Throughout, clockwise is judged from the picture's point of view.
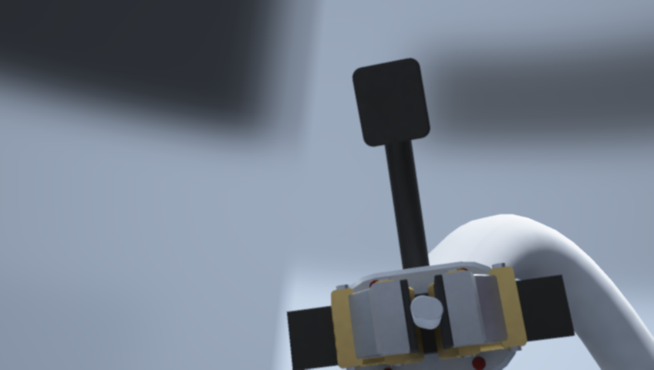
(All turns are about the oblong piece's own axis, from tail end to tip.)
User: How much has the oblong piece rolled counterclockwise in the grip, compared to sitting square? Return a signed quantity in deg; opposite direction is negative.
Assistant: -18.6

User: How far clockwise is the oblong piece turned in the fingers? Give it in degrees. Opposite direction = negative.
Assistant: 18.6
